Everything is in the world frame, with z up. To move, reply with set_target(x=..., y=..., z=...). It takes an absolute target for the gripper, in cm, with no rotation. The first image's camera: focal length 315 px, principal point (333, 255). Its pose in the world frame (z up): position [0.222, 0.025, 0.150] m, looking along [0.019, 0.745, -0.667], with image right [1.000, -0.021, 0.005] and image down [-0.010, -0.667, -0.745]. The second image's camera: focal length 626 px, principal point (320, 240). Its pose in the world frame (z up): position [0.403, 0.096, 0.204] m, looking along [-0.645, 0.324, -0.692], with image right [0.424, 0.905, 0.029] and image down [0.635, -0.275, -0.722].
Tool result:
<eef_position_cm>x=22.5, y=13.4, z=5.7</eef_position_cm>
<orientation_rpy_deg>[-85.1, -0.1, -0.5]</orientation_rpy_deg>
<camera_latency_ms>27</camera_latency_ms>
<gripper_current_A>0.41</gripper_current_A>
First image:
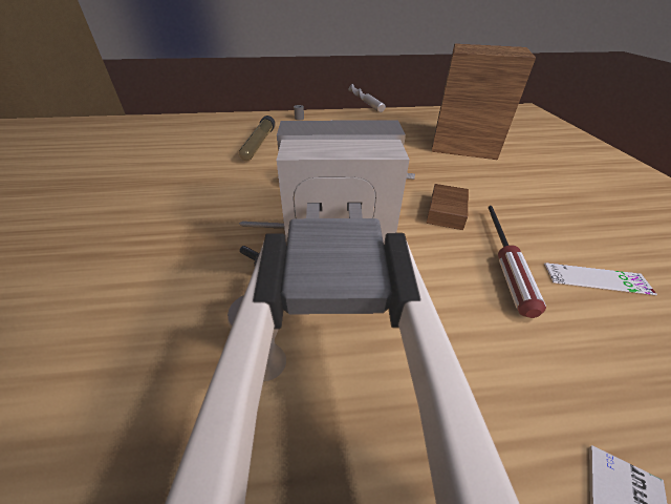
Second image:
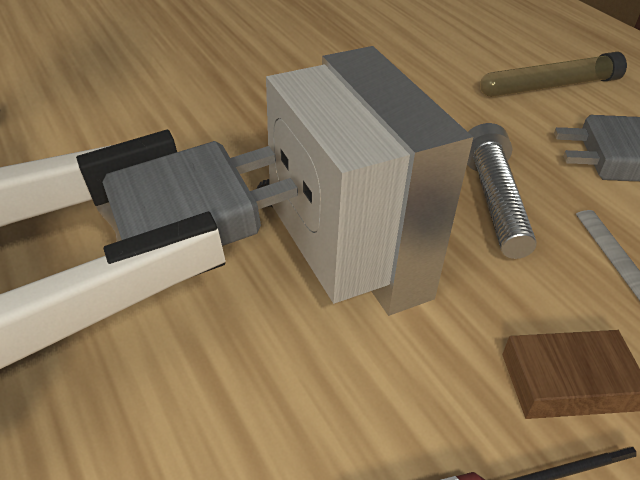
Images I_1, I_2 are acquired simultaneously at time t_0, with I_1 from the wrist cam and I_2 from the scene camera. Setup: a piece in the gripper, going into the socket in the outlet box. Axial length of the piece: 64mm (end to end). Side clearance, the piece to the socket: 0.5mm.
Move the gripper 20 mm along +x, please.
set_target(x=24.5, y=13.4, z=5.7)
